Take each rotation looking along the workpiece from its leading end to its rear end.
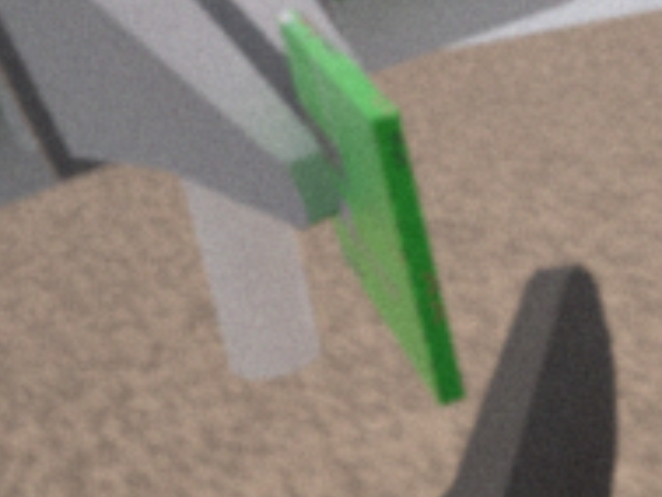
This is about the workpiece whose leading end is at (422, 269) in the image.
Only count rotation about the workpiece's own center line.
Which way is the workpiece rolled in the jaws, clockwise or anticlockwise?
clockwise
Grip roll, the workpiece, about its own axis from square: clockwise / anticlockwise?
clockwise
